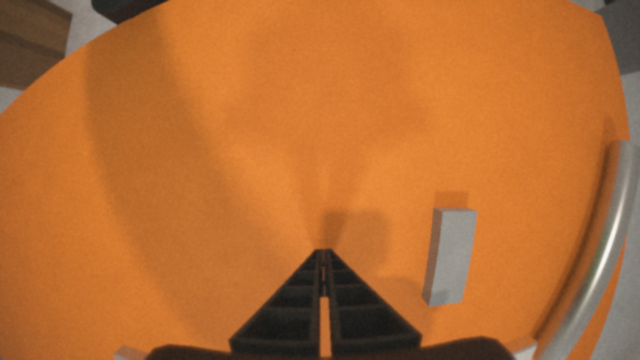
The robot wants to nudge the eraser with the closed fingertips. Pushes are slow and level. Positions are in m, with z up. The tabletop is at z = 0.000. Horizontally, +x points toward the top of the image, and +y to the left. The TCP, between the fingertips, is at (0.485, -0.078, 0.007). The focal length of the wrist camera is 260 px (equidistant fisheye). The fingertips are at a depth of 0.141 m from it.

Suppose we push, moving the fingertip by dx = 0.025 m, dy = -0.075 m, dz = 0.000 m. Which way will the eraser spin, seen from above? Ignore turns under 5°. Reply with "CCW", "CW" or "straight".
CW
